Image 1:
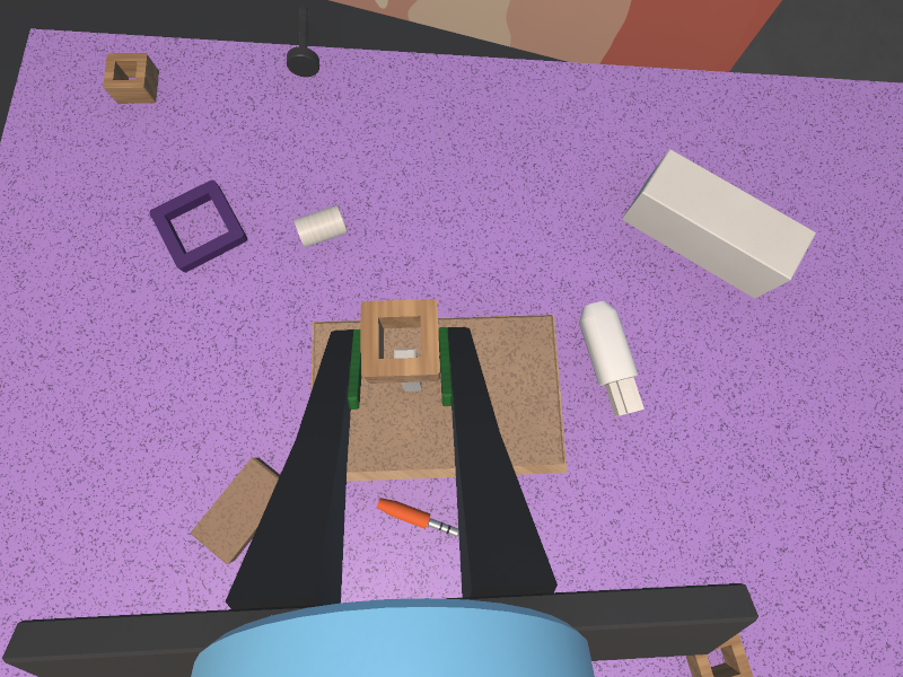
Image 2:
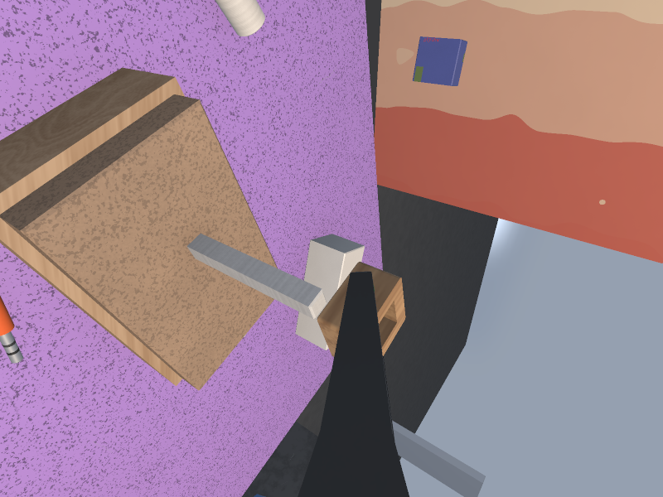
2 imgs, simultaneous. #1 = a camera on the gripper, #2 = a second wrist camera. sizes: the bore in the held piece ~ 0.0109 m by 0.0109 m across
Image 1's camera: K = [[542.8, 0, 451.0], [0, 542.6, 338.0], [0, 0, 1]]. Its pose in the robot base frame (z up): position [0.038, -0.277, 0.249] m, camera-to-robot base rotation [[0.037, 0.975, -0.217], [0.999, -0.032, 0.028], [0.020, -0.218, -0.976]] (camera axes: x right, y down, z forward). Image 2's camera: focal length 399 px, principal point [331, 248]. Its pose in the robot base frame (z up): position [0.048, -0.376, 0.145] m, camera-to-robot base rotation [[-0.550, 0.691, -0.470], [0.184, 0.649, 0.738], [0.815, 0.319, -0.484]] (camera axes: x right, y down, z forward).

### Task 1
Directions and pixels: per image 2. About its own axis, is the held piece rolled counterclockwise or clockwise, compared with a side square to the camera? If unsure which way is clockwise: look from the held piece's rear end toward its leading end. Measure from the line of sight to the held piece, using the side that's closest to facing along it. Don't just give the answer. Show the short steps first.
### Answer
Across its leading end, its midline runs from [324, 339] to [364, 282]
Square to the camera, that would run from [329, 343] to [360, 275]
So it's rolled about 24° clockwise
Answer: Clockwise
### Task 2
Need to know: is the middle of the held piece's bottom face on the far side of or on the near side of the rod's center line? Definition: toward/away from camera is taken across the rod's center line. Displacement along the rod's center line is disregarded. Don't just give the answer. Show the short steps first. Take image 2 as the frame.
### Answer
Leading end at [345, 309], rod at [319, 304]
Gap along the axis ≈ 7.0 mm
Pushed straight on, it lands at [323, 299]
Its miss has a component of 1.5 px to the far side
Scale that way ≈ 1.67 px/mm
Offset = 1.5 / 1.67 = 0.9 mm
Answer: Far side
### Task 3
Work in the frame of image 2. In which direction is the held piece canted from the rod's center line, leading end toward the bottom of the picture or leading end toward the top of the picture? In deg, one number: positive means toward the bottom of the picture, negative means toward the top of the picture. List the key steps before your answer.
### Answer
Leading end at [345, 309]
10 mm back along its center line: [377, 324]
If it were straight, that would be at [377, 324]
The difference has a component of 0.1 px toward the top of the picture
At about 3.96 px/mm, that's 0.1 / 3.96 = 0.0 mm
Its rear end leans asin(0.0 / 10) = 0° that way
Answer: 0
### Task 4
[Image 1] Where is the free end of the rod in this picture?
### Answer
[404, 358]
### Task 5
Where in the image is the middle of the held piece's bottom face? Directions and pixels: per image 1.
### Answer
[403, 347]
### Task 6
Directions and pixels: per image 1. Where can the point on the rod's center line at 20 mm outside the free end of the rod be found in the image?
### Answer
[399, 344]
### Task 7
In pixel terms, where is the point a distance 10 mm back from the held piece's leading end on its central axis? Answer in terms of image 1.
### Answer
[400, 339]
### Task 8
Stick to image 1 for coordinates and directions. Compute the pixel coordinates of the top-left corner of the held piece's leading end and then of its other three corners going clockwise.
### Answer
[367, 313], [437, 311], [440, 381], [367, 383]
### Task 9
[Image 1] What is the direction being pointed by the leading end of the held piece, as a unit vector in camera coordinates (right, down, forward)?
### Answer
[-0.01, 0.22, 0.98]
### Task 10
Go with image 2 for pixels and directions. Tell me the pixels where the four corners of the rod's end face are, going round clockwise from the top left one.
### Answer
[322, 292], [326, 302], [316, 317], [311, 307]
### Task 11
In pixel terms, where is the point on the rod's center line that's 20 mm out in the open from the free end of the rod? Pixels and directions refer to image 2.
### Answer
[383, 336]
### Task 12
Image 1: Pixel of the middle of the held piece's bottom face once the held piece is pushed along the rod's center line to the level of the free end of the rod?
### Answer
[404, 351]
